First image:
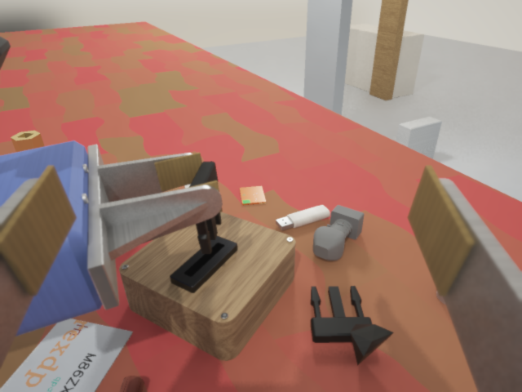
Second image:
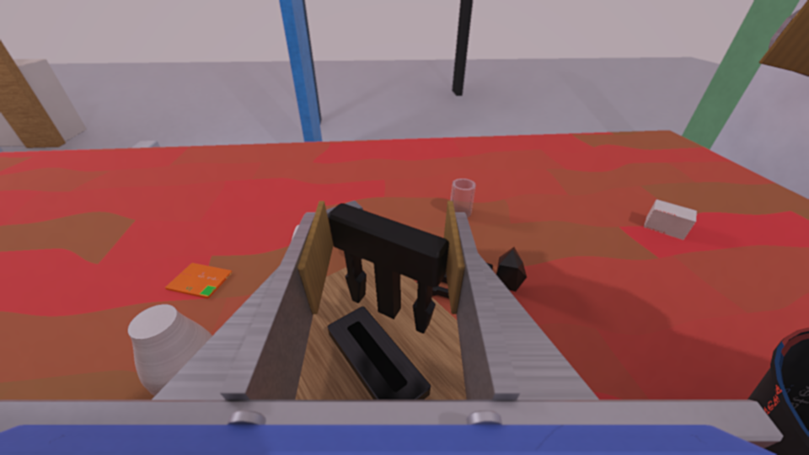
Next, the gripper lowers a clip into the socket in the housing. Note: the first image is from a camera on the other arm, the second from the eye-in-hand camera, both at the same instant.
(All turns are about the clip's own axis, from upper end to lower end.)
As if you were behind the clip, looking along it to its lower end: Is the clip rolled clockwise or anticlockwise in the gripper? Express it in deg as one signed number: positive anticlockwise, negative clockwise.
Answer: -28
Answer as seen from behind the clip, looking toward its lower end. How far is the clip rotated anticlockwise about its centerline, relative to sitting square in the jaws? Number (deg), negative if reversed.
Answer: -28
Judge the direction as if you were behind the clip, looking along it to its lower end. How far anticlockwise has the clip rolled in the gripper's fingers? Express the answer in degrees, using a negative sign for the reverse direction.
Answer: -28
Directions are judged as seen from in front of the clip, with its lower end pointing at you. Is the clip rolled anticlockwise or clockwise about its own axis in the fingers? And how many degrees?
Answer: 28 degrees anticlockwise
